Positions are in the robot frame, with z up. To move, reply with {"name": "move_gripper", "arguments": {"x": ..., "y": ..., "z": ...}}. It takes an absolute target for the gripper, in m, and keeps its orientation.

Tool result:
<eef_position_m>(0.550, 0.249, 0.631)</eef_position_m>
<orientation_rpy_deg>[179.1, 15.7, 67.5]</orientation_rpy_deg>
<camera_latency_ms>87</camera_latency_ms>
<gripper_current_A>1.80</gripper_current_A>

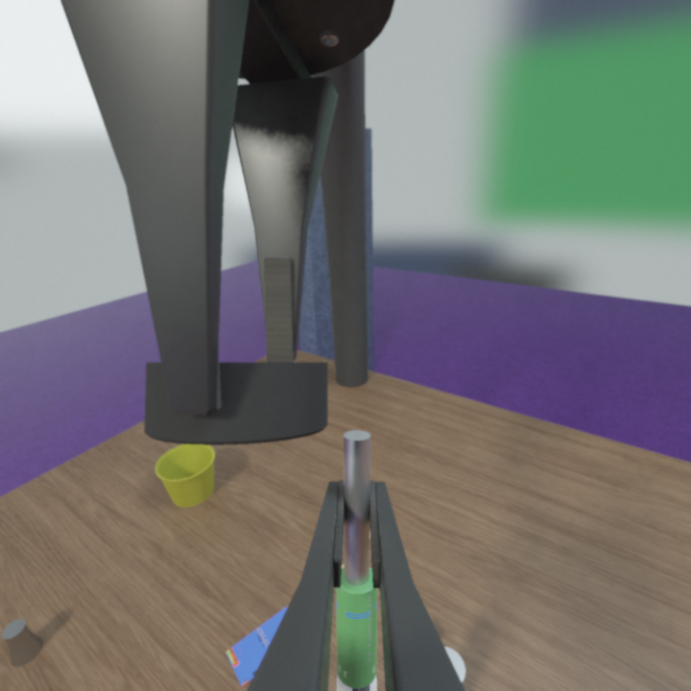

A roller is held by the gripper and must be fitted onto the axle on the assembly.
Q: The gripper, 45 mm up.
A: {"name": "move_gripper", "arguments": {"x": 0.550, "y": 0.249, "z": 0.676}}
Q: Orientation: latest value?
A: [179.1, 15.7, 67.5]
